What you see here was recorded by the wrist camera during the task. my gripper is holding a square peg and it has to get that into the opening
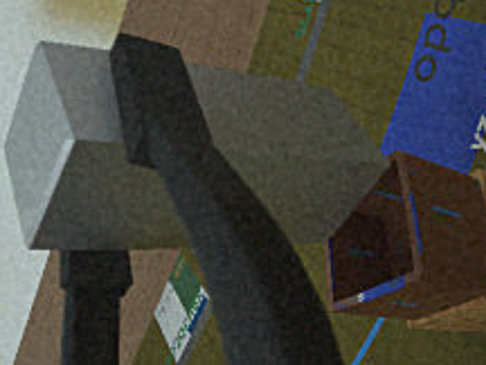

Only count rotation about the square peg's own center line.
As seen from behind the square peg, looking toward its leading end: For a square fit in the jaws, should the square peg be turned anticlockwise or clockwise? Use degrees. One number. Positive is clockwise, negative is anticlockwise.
0
